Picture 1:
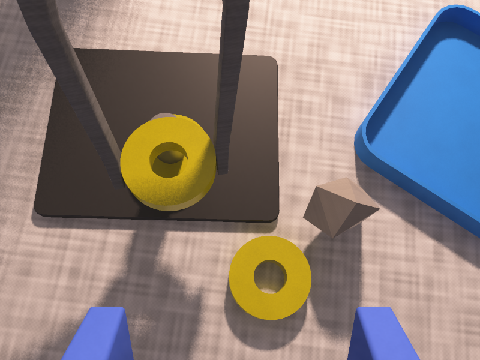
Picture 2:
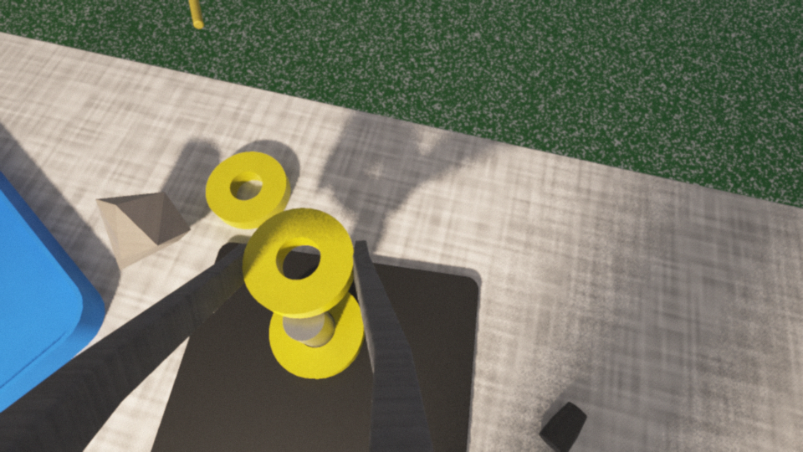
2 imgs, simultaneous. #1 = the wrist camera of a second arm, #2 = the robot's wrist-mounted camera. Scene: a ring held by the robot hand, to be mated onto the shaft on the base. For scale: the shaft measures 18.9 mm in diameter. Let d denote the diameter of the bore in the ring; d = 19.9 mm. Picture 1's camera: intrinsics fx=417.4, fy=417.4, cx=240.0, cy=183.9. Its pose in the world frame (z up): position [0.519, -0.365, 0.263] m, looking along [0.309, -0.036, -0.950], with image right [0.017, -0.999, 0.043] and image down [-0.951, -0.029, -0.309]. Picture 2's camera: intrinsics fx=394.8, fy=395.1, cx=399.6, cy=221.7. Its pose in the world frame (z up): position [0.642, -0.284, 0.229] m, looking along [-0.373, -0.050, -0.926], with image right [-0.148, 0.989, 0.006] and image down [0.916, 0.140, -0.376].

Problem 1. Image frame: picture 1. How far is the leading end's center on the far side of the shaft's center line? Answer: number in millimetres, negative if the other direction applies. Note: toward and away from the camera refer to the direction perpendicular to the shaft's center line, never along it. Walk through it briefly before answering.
Picture 1: leading end at (170, 167), shaft at (164, 127)
Picture 2: leading end at (303, 265), shaft at (303, 319)
Let g be the gap along the axis, d the offset away from picture 1's camera, and s the offset to the right in picture 1
s ≈ -3.1 mm
In picture 1 it looks -21.2 mm out along the axis: 0.45 g + 0.89 d + 0.01 s = -21.2
In picture 2 it looks 14.5 mm out along the axis: 0.27 g - 0.66 d + 0.7 s = 14.5
Solving: g = 1.6 mm, d = -24.6 mm
So: -24.6
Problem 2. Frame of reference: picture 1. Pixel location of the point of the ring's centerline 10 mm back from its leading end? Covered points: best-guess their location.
(168, 160)
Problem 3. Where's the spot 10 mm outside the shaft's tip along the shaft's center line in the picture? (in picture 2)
(298, 315)
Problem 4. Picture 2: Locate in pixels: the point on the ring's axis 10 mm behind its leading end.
(298, 259)
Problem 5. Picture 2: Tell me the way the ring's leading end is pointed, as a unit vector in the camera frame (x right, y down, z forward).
[-0.01, 0.38, 0.93]
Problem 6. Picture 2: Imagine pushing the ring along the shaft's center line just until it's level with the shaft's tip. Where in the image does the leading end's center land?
(304, 266)
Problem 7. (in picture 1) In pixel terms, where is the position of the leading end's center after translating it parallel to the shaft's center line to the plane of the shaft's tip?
(171, 168)
